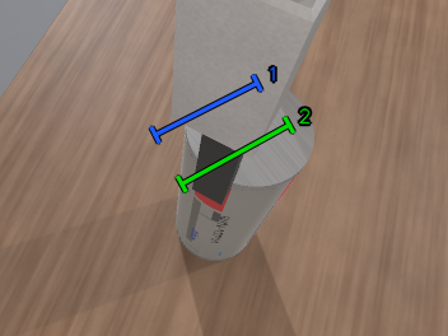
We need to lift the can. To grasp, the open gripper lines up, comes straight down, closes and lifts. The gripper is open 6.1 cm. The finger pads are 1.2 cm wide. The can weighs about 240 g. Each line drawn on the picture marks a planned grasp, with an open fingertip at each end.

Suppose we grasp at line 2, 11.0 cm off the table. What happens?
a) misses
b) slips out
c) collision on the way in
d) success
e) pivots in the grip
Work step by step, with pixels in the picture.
Open fingertips: (181, 184) and (289, 124)
Way in: clear.
The fingers overlap it by 2.4 cm from their tips.
Width at the pads: 5.2 cm
Once gripped, the pads press on it head-on.
Weight: about 240 g
Center of mass: (227, 187), 0.0 cm horizontally from the middle of where it's gripped
The pads can hold that.
Answer: d
